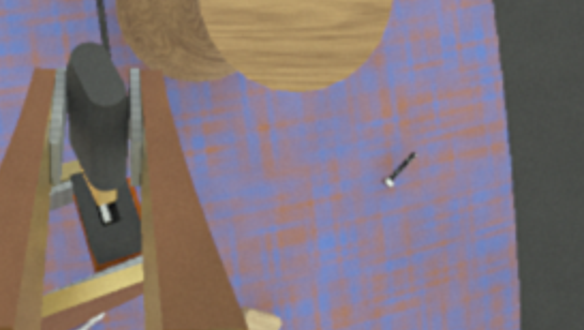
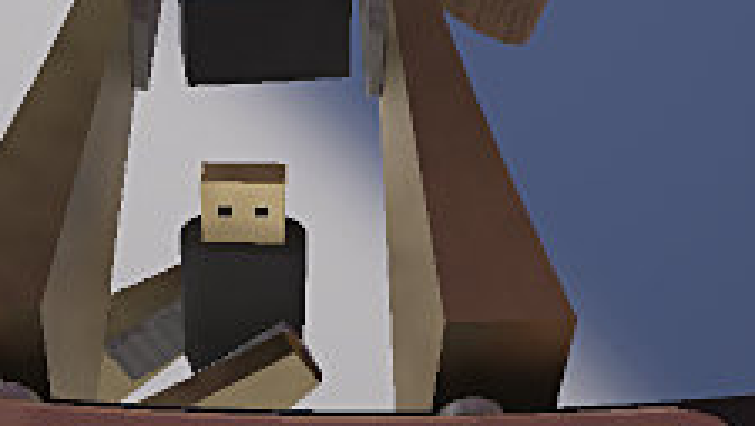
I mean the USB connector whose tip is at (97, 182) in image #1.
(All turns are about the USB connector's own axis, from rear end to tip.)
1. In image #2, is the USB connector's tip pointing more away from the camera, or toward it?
Toward
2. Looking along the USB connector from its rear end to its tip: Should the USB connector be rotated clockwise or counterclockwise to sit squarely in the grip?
Clockwise
